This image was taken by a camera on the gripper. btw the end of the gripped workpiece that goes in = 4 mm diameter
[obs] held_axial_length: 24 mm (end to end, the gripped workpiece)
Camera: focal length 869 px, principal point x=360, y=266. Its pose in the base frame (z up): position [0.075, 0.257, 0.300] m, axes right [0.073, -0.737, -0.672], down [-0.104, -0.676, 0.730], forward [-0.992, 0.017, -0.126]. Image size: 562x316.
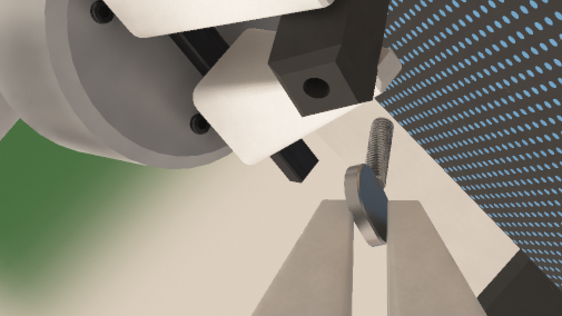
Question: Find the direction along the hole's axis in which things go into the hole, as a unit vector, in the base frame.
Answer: [-0.48, 0.46, -0.75]
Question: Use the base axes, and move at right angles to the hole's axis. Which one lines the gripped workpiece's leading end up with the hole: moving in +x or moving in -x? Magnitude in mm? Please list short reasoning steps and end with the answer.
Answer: Move right ≈ -12.5 mm, along [0.00, -0.85, -0.53]
Move away from the camera ≈ 0.8 mm, along [-0.88, -0.26, 0.41]
x: -12.5 × 0.0 + 0.8 × -0.88 = -0.7 mm
Answer: -x, 0.7 mm
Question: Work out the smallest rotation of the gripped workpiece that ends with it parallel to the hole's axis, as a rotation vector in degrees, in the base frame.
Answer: [0, -4, -3]
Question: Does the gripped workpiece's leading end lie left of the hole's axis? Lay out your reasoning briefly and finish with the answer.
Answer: Leading end at x=382, y=125, hole at x=316, y=88
Gap along the axis ≈ 6.6 mm
Pushed straight in, it lands at x=386, y=99
Its miss has a component of 71.3 px right
Scale that way ≈ 5.69 px/mm
Offset = 71.3 / 5.69 = 12.5 mm
Answer: No
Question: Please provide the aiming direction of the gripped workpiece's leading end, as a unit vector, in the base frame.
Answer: [-0.55, 0.43, -0.71]
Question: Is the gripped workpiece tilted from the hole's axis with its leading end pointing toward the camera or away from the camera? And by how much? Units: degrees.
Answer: Away, 5°
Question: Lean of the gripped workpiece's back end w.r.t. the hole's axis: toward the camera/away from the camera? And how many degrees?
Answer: Toward, 5°
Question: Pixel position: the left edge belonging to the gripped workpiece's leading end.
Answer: x=371, y=123
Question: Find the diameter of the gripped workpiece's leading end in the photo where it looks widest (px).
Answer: 23 px
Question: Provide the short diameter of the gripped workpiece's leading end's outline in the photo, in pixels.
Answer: 18 px
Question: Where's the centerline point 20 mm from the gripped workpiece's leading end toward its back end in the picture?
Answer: x=369, y=208
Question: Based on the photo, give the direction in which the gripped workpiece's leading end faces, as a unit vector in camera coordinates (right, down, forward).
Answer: [0.12, -0.75, 0.65]
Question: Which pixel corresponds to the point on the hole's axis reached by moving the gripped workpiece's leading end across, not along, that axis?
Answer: x=310, y=114
